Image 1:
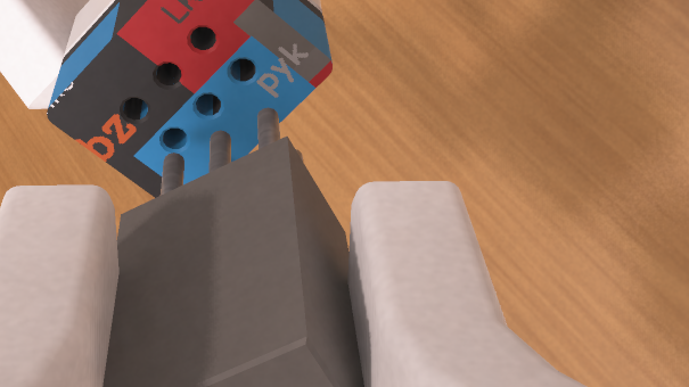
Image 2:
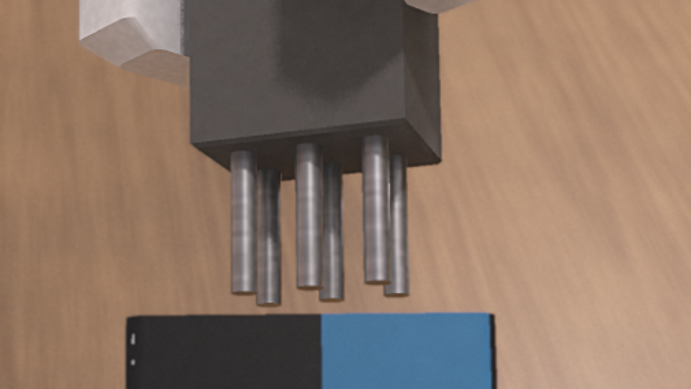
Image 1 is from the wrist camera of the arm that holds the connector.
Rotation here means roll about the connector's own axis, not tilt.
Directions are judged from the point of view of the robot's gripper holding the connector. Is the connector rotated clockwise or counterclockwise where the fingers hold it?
counterclockwise

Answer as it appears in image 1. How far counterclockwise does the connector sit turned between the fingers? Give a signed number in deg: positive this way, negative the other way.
28

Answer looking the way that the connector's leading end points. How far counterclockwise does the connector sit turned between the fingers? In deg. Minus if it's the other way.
28
